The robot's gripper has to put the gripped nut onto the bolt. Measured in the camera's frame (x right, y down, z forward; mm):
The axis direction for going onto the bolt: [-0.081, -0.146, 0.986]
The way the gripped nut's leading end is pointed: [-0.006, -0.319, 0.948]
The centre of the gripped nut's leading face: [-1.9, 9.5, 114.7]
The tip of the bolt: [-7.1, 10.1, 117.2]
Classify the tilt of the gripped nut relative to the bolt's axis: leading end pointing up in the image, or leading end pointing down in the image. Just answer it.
Up
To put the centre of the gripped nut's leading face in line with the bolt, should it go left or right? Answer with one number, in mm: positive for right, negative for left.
-5.0
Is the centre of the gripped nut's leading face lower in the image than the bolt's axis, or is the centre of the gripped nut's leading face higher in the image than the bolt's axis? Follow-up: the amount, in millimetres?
Higher, 0.9 mm
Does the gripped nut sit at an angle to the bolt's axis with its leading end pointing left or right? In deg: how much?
Right, 4.2°
